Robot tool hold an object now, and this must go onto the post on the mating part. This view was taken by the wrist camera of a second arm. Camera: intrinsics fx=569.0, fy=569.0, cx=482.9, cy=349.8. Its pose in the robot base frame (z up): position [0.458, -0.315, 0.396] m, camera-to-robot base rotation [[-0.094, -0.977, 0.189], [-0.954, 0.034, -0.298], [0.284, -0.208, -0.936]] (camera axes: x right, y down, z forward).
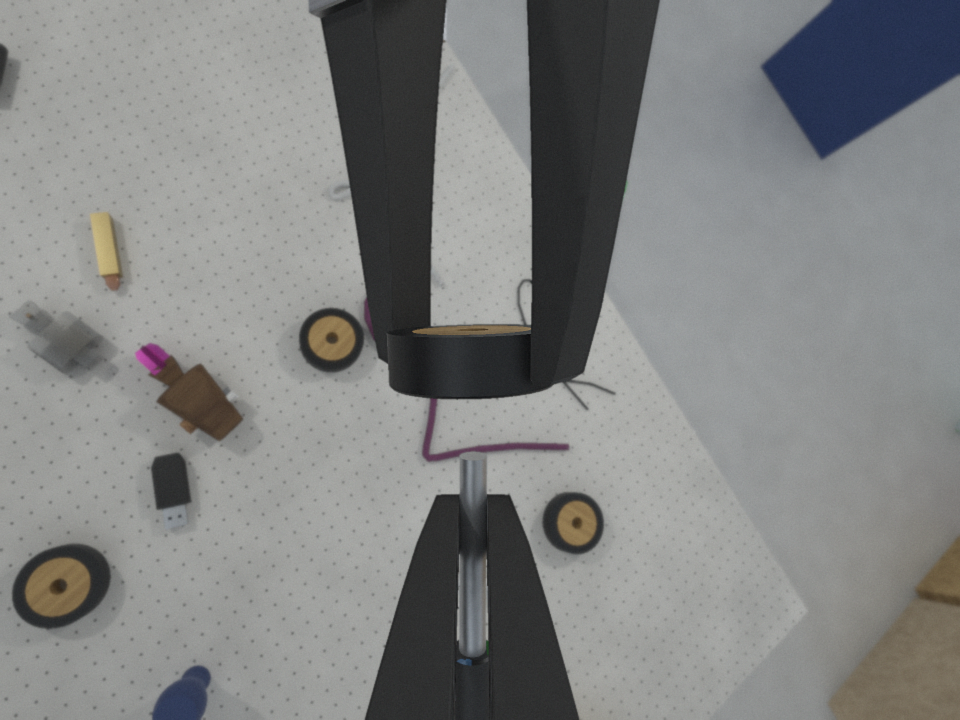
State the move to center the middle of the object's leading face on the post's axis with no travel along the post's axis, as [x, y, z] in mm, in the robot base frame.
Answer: [-0.4, 0.3, 1.2]
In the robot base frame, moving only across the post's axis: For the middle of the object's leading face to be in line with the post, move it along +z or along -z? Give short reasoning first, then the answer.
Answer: Move right ≈ 0.1 mm, along [-0.09, -0.96, 0.27]
Move farther from the camera ≈ -1.3 mm, along [0.32, -0.28, -0.90]
z: 0.1 × 0.27 + -1.3 × -0.9 = 1.2 mm
=> +z
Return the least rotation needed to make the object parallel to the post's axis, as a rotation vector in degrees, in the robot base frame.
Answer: [0, -2, -1]
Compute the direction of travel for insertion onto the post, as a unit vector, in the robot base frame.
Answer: [-0.94, 0.00, -0.33]
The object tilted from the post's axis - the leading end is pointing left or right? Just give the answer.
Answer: right
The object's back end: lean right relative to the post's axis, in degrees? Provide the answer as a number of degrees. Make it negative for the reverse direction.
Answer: -2
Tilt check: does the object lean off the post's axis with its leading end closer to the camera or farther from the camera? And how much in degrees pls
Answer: closer, 1 degree
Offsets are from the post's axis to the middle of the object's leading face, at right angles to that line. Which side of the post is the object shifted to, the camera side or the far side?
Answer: The far side, 1.3 mm.
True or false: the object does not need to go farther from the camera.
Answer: True
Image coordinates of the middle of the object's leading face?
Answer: (473, 383)
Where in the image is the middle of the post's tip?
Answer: (473, 456)
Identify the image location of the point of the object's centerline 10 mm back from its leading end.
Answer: (472, 344)
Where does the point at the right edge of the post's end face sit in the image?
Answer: (487, 456)
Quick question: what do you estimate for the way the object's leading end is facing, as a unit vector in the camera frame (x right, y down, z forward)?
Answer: [0.02, 0.99, 0.11]
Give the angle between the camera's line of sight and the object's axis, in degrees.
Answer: 80 degrees
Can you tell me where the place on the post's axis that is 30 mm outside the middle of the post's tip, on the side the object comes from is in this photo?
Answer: (473, 339)
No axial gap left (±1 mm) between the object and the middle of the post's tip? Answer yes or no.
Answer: no
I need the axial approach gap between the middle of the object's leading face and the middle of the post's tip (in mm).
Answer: 18.6 mm
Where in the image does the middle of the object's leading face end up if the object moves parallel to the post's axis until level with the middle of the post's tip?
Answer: (473, 454)
